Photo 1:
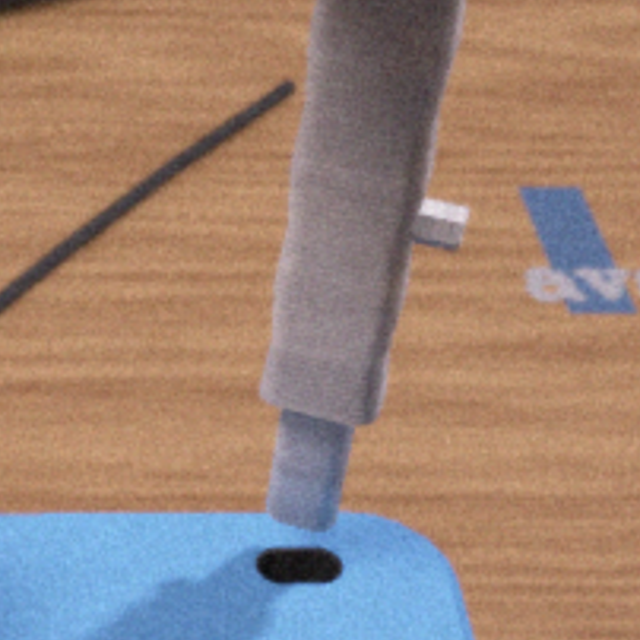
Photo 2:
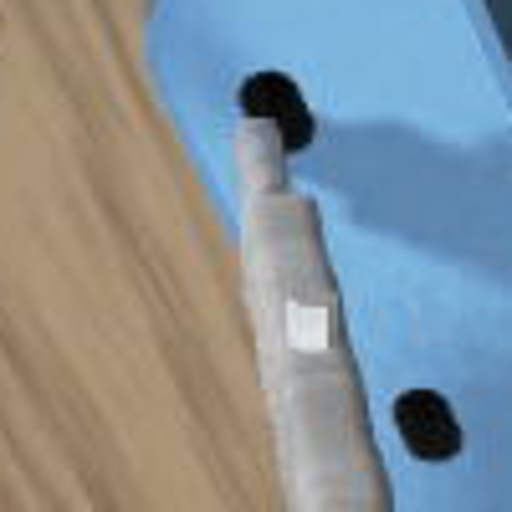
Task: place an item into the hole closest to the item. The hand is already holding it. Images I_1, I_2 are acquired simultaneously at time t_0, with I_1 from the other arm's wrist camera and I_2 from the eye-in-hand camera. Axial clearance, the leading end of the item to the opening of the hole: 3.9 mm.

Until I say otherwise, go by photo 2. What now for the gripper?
Swing the item's tail end 8.5° to the left and 3.5° away from the viewer, pivoting on its tip. Roll it 21.2° anticlockwise, as seen from its tail end. Move the item 1 mm to the right and 1 mm toward the viewer. Then guide it straight in.
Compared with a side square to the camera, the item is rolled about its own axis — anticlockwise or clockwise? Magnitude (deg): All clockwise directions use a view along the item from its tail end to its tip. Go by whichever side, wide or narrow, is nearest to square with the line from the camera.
Clockwise, 9.4°
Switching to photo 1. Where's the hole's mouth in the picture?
(299, 565)
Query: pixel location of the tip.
(301, 514)
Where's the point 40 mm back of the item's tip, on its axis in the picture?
(380, 57)
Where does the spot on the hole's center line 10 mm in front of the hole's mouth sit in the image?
(314, 458)
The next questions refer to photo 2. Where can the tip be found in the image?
(258, 151)
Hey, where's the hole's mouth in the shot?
(277, 112)
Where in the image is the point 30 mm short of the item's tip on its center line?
(317, 409)
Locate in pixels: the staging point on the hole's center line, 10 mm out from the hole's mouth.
(270, 195)
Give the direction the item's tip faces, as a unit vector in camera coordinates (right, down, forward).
[-0.10, -0.48, 0.87]
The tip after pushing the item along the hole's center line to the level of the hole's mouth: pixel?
(261, 120)
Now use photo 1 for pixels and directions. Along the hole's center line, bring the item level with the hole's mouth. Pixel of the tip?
(295, 554)
